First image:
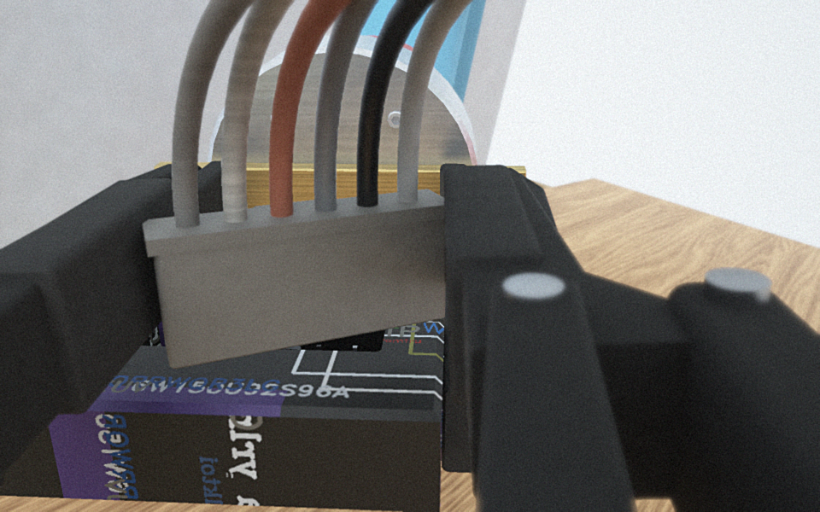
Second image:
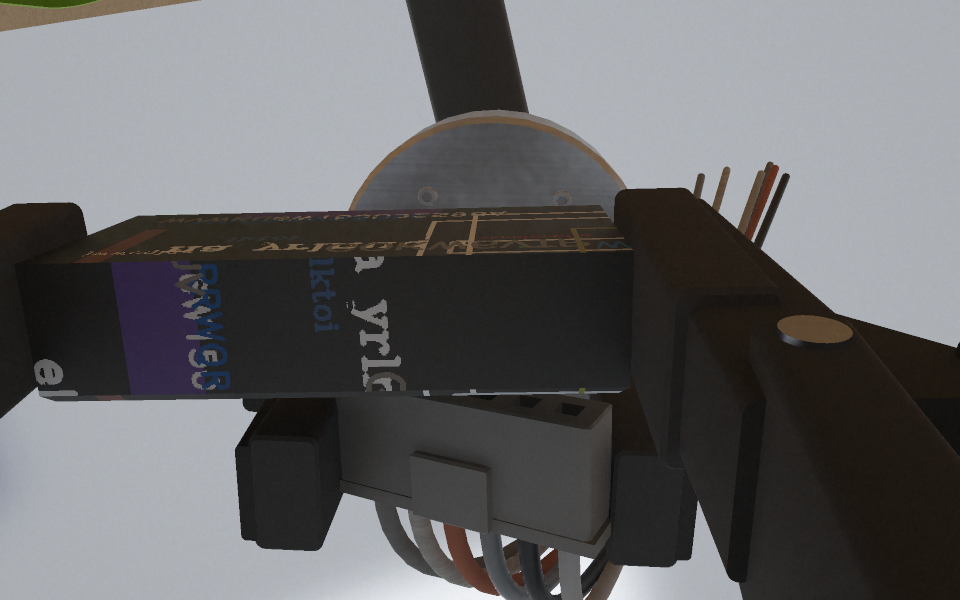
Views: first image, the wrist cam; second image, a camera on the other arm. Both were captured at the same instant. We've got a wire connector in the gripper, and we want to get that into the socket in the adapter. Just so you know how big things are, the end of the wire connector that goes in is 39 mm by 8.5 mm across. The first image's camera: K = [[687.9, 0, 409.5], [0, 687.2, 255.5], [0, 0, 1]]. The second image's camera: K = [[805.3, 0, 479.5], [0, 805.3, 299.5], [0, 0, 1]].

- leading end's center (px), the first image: (310,330)
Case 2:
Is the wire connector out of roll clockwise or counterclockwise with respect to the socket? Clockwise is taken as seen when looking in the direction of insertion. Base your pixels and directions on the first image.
counterclockwise
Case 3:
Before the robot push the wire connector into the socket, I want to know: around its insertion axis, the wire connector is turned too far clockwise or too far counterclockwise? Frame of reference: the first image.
Too far counterclockwise
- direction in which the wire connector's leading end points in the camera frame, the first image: [0.00, 0.94, 0.34]
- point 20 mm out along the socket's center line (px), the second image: (380,523)
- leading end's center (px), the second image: (465,390)
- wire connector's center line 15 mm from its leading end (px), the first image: (305,230)
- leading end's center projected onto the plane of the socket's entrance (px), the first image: (313,376)
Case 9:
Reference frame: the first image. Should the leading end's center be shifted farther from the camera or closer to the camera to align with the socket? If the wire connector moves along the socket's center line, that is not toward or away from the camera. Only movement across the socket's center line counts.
farther
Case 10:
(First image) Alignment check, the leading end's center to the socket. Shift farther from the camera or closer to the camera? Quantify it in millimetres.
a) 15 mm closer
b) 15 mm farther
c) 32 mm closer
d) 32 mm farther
b
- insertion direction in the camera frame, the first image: [0.00, 0.94, 0.34]
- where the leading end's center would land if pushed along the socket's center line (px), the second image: (464,338)
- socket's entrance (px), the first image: (264,336)
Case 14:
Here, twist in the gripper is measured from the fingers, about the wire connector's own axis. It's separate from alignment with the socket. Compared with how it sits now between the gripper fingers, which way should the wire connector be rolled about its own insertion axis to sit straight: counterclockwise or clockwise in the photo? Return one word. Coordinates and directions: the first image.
clockwise
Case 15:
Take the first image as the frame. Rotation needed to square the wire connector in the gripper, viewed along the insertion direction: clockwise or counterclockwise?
Clockwise
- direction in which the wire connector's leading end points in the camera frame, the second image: [-0.03, -0.96, -0.27]
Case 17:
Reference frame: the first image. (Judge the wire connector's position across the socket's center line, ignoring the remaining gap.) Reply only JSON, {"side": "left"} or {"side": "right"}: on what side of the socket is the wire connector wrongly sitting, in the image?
{"side": "right"}
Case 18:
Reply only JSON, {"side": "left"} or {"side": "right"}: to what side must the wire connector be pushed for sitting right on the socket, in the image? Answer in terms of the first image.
{"side": "left"}
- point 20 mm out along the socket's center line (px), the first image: (254,219)
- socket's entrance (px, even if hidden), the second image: (369,373)
